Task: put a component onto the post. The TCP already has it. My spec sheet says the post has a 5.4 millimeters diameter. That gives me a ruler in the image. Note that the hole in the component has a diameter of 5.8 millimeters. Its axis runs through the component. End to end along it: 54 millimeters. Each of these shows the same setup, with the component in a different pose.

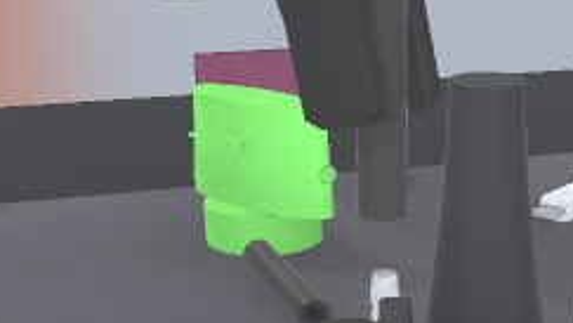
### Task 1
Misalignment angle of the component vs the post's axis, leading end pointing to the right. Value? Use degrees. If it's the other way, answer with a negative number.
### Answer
0.0
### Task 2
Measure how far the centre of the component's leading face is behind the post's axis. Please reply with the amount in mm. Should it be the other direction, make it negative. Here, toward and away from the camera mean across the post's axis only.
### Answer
0
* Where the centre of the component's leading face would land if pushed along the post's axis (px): [384, 273]
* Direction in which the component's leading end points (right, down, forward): [-0.02, 0.92, 0.38]

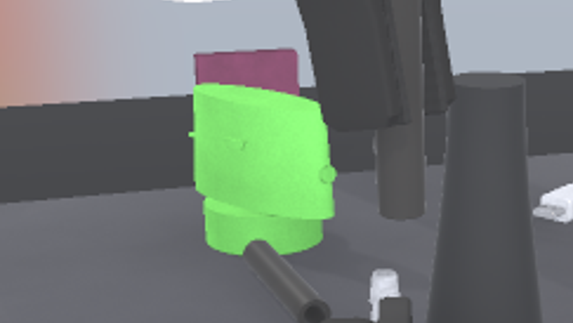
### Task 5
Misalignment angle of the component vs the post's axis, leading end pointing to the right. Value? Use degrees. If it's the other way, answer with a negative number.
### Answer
+1.1
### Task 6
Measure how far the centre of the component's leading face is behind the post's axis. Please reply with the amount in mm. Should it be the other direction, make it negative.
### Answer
+9
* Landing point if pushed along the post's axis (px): [402, 256]
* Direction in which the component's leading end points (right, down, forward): [0.00, 0.92, 0.39]

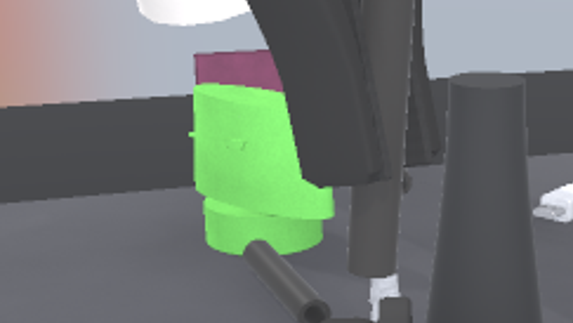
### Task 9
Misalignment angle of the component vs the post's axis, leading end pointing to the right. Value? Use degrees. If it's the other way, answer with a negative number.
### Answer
-4.5
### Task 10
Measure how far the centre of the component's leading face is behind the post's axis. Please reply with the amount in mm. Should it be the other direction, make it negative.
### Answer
-3
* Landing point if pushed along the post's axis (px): [371, 279]
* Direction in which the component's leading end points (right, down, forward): [-0.10, 0.93, 0.35]

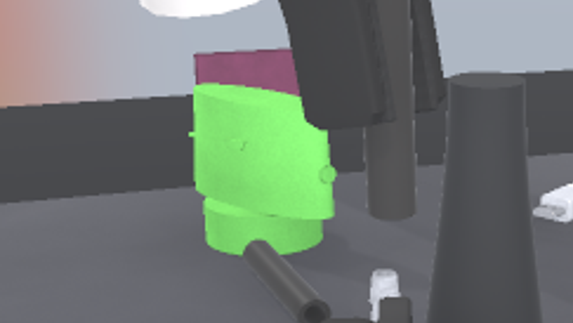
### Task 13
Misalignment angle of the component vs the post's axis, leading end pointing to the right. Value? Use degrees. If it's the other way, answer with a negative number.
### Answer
+1.5
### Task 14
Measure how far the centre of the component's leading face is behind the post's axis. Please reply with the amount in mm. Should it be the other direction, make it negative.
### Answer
+2
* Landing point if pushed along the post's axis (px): [393, 269]
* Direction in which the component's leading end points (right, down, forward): [0.00, 0.91, 0.42]

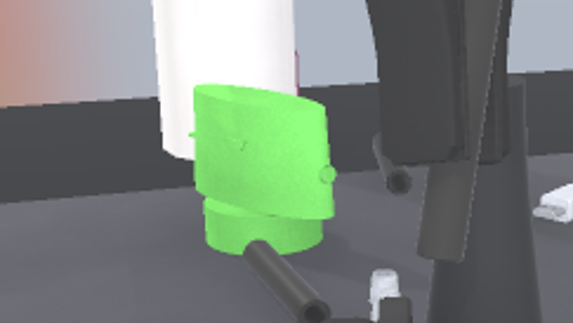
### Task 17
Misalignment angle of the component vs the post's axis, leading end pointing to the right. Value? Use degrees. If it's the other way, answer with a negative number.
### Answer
-8.6
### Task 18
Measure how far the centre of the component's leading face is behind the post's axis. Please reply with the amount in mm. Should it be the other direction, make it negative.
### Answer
+5
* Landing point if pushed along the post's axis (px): [439, 264]
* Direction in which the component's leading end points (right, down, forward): [-0.15, 0.97, 0.16]

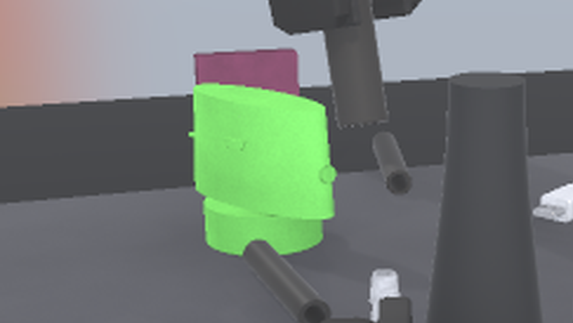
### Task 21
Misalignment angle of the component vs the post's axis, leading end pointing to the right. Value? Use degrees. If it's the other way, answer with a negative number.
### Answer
+7.4
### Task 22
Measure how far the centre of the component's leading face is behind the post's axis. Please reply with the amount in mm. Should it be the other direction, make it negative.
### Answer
+2
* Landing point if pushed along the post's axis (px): [366, 270]
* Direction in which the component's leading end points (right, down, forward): [0.13, 0.98, 0.13]

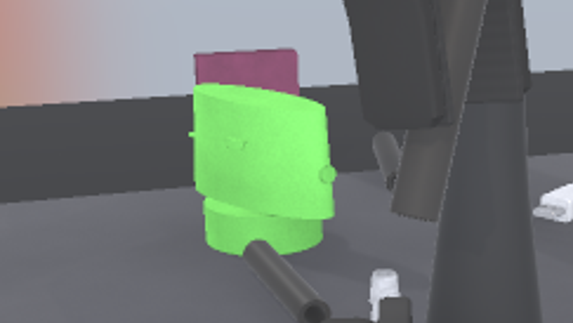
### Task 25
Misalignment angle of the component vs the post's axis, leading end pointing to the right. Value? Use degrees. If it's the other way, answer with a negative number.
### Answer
-13.0
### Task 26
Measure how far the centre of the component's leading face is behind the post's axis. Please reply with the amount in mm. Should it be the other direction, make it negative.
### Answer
-4
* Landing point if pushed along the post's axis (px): [414, 281]
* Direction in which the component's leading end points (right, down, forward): [-0.22, 0.98, 0.04]

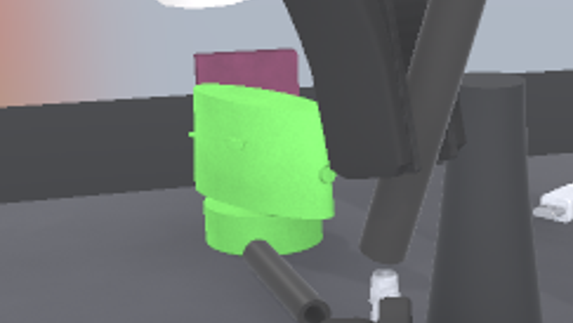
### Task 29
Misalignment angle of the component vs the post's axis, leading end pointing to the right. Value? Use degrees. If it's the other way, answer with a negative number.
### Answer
-15.1
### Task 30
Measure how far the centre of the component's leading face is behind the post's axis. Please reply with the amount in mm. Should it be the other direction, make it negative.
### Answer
+1
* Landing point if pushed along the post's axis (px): [382, 270]
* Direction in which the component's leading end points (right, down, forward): [-0.30, 0.79, 0.54]
